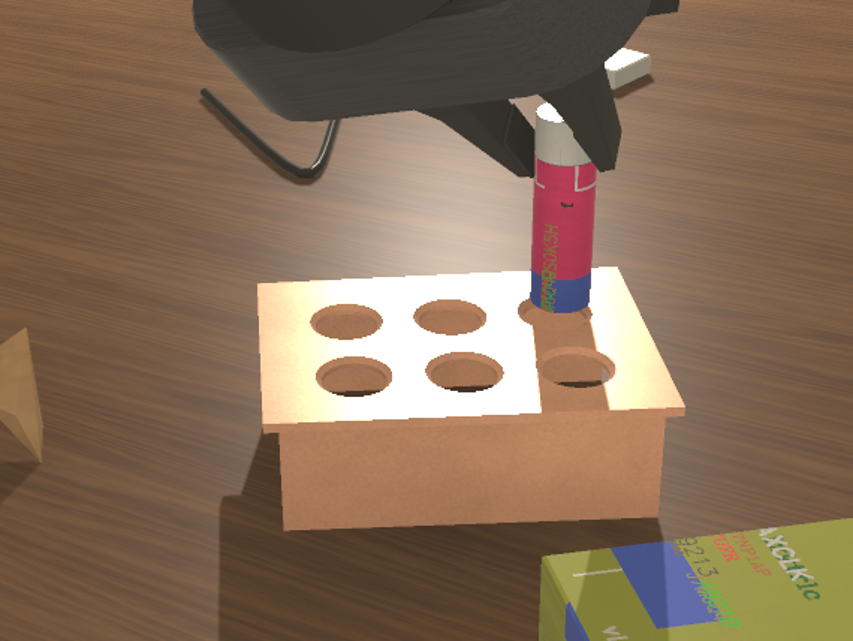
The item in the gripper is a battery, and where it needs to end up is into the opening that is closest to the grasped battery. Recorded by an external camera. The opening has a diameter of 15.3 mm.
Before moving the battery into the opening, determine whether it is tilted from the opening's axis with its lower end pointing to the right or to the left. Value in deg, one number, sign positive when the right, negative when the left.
0
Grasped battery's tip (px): x=559, y=299
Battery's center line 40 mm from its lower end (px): x=566, y=150
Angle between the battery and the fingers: 39 degrees
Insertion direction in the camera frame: [0.07, 0.90, 0.42]
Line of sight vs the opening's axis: 60 degrees

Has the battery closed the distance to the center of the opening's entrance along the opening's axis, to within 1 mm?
No
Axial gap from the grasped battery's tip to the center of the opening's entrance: 3.1 mm
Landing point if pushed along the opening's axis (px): x=559, y=310
